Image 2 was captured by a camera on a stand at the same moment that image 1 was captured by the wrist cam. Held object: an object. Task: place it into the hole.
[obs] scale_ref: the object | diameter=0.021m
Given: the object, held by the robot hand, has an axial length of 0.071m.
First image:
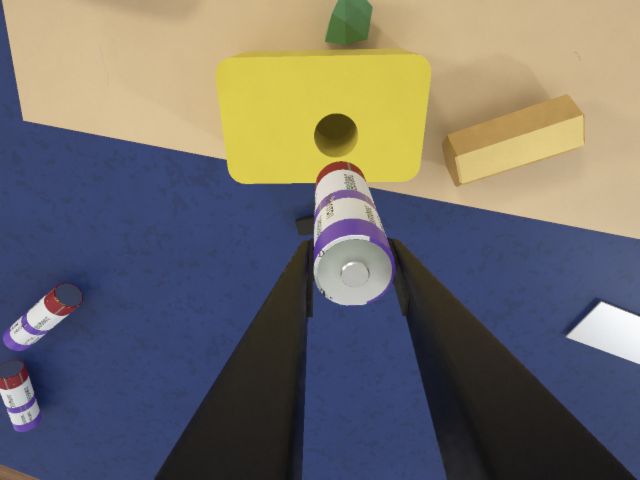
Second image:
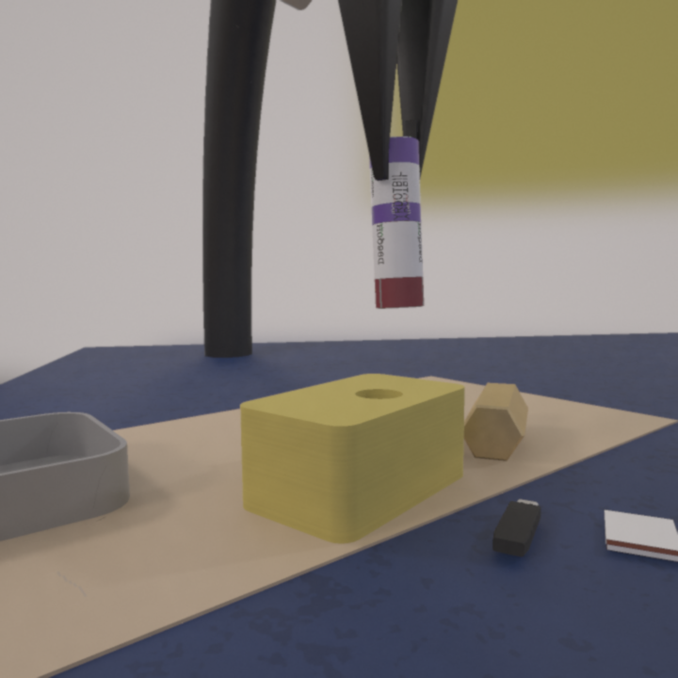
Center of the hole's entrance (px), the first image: [336, 136]
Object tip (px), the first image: [340, 185]
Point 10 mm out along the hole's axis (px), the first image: [336, 141]
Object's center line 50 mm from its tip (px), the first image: [349, 238]
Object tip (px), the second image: [399, 307]
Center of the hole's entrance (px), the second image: [378, 393]
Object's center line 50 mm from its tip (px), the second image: [395, 190]
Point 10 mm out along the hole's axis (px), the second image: [378, 372]
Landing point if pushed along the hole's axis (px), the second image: [399, 396]
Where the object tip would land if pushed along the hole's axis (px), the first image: [337, 157]
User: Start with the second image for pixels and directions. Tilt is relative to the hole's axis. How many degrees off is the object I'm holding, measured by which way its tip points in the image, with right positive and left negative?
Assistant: 2.5°
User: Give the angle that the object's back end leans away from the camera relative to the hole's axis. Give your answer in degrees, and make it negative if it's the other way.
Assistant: 2.1
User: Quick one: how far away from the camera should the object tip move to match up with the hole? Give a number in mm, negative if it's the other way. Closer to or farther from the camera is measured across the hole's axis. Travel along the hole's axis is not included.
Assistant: 5
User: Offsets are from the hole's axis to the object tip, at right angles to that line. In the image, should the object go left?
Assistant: Yes
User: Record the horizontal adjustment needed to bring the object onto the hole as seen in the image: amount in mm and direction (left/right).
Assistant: 9 mm left
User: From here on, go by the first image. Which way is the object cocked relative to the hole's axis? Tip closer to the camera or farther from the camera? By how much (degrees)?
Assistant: Farther, 3.2 degrees
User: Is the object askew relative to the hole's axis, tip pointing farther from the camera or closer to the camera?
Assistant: Farther
